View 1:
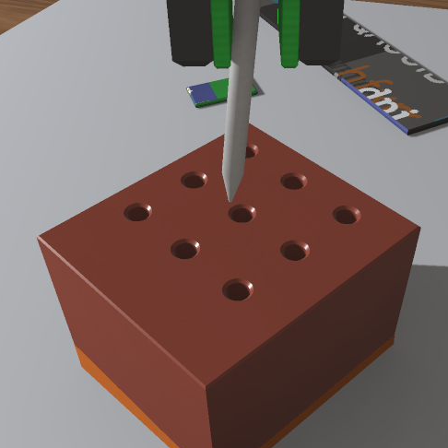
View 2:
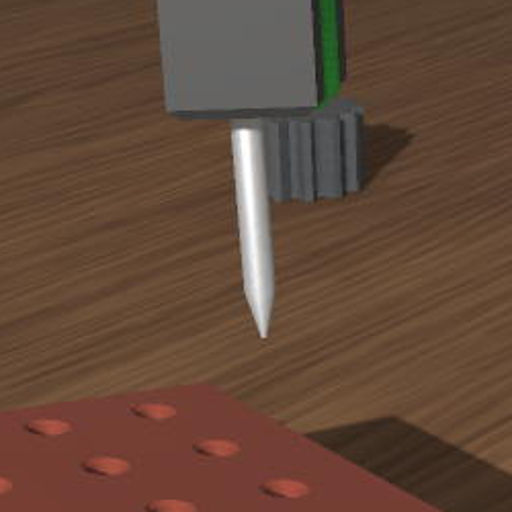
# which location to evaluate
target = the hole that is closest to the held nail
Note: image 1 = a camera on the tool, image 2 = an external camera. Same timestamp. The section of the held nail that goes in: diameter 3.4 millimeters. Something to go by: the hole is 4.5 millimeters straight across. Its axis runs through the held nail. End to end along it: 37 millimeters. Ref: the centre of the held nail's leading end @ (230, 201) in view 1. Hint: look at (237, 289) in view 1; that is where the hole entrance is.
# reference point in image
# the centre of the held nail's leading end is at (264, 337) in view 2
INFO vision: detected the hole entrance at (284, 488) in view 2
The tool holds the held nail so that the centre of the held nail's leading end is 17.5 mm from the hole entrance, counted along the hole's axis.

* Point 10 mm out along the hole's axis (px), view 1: (236, 248)
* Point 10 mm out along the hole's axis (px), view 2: (289, 404)
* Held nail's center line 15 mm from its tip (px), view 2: (252, 200)
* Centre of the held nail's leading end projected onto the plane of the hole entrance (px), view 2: (255, 487)
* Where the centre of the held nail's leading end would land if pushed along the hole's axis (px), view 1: (233, 277)

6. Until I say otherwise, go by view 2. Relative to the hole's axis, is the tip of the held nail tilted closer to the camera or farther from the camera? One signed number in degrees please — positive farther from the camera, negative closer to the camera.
-8

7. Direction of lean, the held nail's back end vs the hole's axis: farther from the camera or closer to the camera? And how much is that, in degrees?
8° farther

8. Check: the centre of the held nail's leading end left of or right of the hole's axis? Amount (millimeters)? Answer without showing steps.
3.2 mm left

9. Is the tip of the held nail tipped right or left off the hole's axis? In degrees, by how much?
8° right
